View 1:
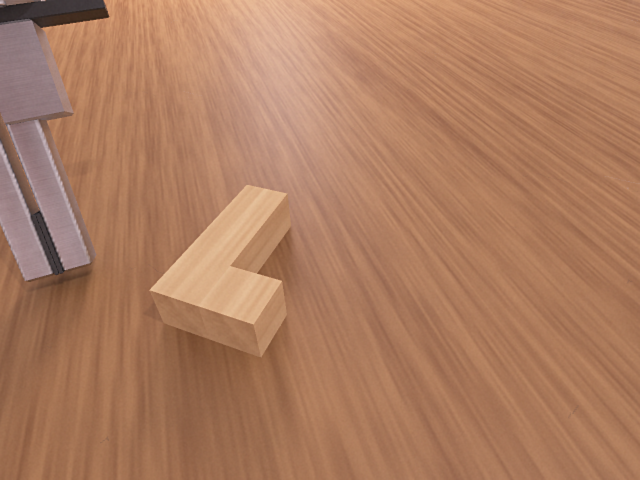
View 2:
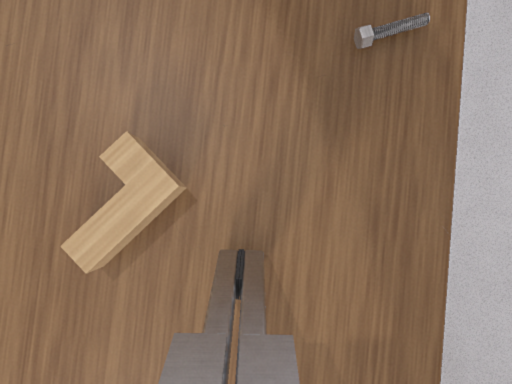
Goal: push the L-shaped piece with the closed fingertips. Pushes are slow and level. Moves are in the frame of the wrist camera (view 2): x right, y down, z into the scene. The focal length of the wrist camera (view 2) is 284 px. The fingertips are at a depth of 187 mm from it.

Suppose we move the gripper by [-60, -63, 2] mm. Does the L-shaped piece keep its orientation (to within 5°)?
No

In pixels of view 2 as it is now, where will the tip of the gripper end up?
[151, 163]
